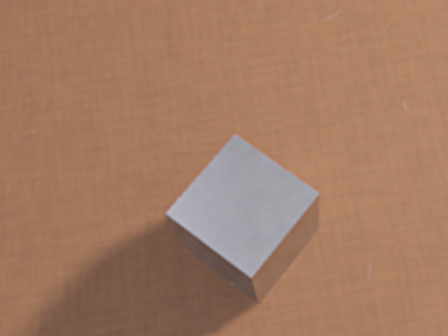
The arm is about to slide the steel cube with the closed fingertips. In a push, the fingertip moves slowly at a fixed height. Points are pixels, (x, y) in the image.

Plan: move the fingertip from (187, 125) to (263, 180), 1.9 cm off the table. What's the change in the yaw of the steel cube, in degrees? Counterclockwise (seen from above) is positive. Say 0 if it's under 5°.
-42
